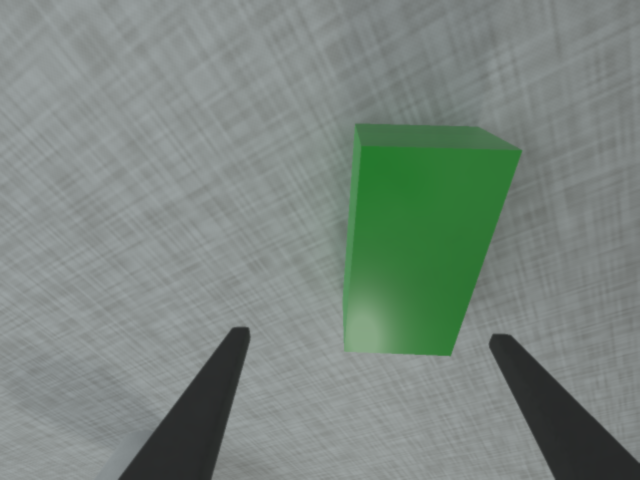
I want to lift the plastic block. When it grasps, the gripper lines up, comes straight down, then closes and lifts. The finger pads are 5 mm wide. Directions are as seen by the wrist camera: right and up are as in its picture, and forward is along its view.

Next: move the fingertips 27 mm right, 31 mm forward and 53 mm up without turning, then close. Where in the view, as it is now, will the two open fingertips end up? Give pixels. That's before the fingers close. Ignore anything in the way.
[343, 161] and [518, 162]

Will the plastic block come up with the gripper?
Yes.

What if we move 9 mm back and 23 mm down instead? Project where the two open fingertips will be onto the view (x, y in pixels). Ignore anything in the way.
[242, 439] and [510, 450]

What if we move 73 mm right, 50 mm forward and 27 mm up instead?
[450, 234] and [602, 236]

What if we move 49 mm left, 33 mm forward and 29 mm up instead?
[135, 228] and [303, 231]
